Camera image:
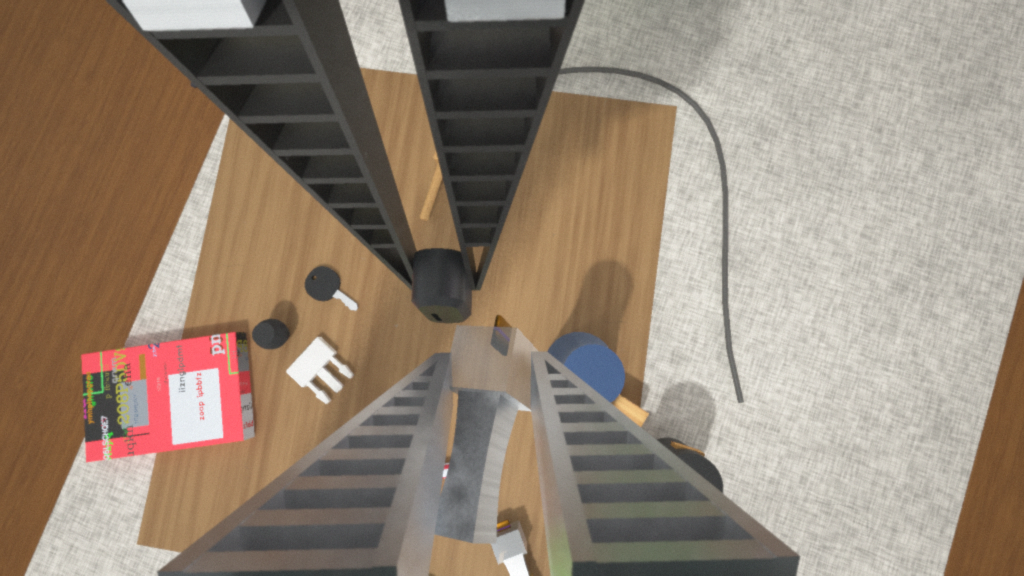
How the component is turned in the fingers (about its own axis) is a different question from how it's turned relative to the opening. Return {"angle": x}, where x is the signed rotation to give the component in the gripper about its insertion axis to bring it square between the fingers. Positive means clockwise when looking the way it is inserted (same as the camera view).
{"angle": 22}

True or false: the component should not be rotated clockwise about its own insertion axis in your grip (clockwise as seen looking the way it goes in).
False

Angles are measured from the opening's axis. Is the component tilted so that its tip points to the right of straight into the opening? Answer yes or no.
yes

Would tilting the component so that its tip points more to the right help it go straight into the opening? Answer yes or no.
no

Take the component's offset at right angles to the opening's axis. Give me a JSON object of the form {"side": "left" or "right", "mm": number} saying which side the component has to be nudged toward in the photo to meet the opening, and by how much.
{"side": "left", "mm": 20.3}

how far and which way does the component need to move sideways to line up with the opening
20.3 mm left

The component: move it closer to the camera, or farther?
Farther

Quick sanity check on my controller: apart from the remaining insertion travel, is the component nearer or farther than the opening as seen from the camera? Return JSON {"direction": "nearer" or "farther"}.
{"direction": "nearer"}

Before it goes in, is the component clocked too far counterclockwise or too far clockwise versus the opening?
counterclockwise

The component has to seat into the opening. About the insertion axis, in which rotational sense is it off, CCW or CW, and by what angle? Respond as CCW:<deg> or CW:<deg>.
CCW:19

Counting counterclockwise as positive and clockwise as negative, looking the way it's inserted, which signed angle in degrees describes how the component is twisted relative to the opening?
19°

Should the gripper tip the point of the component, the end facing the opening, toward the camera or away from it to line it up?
Toward the camera

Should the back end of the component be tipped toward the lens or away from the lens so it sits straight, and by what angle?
Away from the lens, 8°
